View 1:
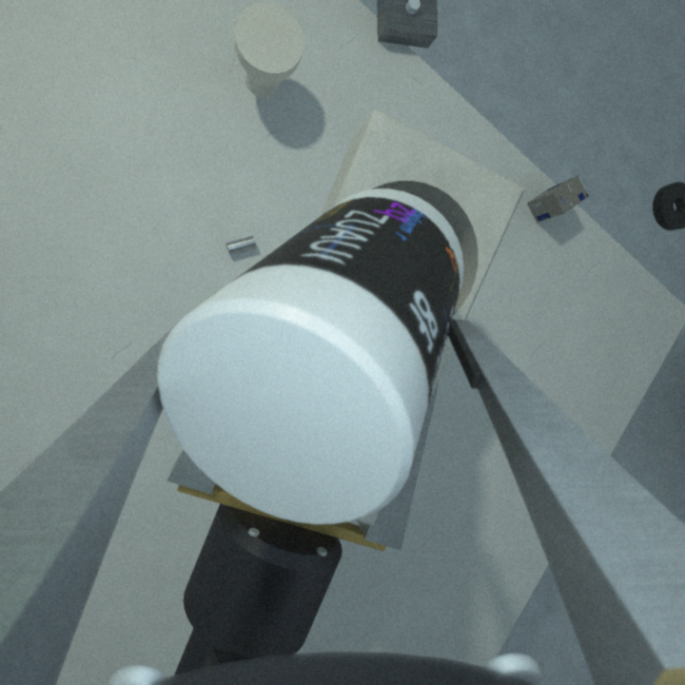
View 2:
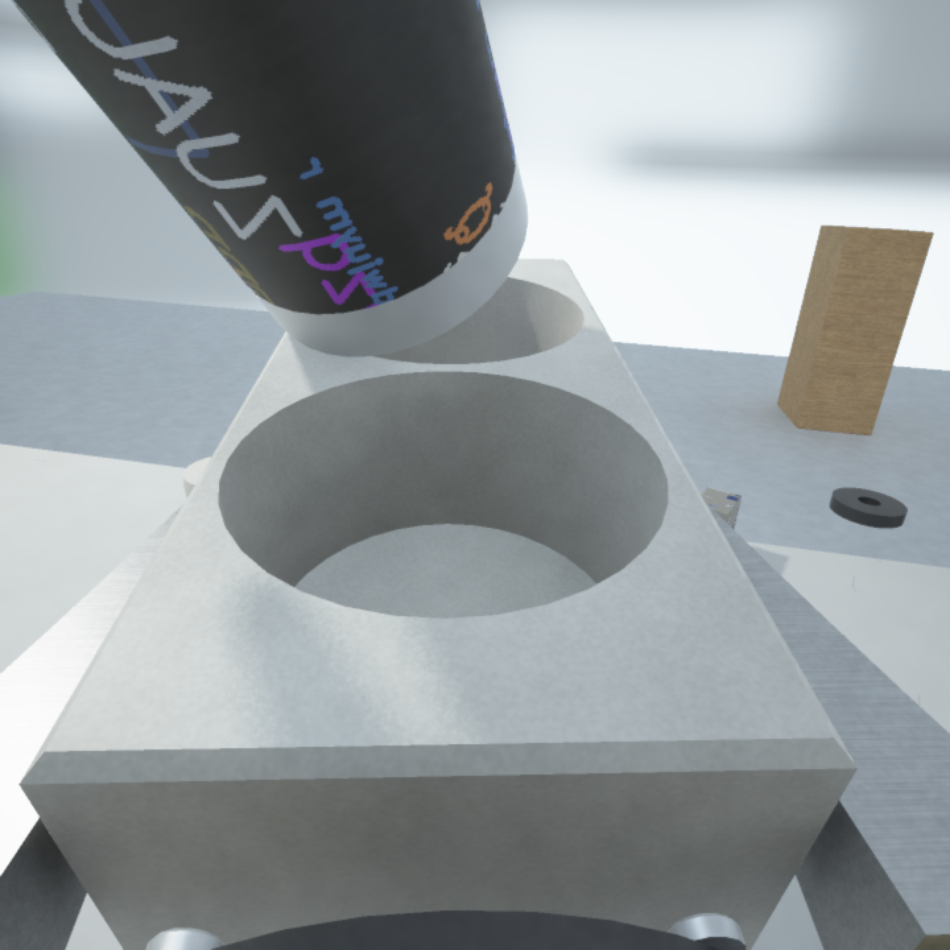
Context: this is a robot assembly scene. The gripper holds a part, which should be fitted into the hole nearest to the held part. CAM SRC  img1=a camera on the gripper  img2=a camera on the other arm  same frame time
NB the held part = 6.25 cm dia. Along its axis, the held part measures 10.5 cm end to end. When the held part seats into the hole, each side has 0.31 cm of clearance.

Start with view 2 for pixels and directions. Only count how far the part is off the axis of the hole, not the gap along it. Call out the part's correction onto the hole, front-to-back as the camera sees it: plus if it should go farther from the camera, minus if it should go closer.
+6.9 mm

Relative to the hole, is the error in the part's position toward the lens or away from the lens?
Toward the lens

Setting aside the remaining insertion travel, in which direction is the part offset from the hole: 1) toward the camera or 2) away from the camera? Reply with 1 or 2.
1

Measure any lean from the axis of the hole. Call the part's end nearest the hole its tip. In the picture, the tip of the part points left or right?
right

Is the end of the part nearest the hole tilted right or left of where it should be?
right

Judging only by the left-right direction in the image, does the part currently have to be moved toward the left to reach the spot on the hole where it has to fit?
No

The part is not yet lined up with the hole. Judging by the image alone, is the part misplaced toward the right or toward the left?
Toward the left

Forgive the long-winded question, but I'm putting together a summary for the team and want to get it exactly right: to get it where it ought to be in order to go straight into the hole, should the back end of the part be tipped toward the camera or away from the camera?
Away

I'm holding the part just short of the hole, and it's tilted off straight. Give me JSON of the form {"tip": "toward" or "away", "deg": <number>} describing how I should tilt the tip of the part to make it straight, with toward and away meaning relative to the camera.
{"tip": "toward", "deg": 30}

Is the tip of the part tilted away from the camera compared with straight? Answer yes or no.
yes
